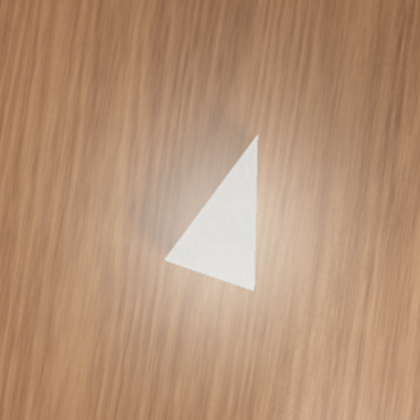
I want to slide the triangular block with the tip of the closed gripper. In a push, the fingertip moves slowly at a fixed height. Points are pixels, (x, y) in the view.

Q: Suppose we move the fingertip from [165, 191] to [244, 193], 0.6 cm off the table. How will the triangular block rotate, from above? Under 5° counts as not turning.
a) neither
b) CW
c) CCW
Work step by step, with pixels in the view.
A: In the view, it goes mostly right.
The center of mass is at [225, 229].
The push's line passes above the center of mass.
Pushing right, above the center of mass, turns it clockwise.
Answer: b
